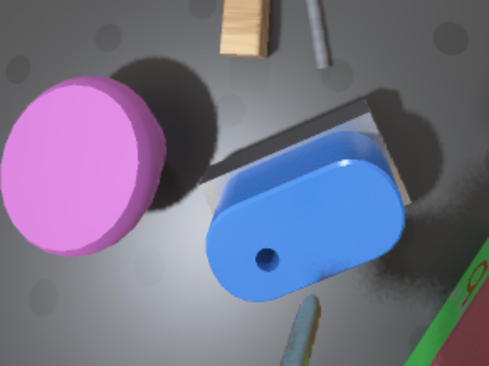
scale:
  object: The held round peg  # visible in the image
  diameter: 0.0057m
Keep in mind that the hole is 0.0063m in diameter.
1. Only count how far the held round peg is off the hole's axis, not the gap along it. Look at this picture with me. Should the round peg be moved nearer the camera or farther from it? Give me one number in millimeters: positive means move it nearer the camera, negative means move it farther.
+6 mm
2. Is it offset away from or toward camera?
Away
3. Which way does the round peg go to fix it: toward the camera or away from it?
Toward the camera, 6 mm.
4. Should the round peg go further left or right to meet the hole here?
left
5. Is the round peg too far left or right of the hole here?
right
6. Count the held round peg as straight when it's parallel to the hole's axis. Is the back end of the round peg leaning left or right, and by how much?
Left, 13°
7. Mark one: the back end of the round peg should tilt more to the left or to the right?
right
